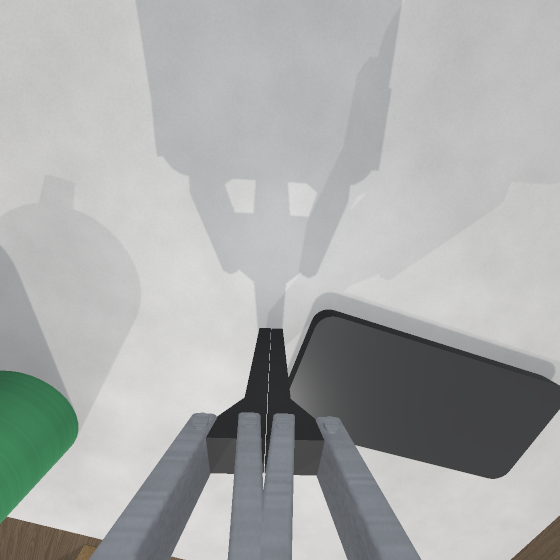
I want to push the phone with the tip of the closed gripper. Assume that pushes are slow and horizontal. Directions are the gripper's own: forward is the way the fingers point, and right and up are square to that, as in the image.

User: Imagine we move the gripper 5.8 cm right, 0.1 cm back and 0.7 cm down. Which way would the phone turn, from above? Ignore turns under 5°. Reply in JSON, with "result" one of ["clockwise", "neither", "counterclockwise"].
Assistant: {"result": "clockwise"}

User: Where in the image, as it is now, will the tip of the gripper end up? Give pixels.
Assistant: (370, 356)

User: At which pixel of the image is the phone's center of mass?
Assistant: (418, 401)
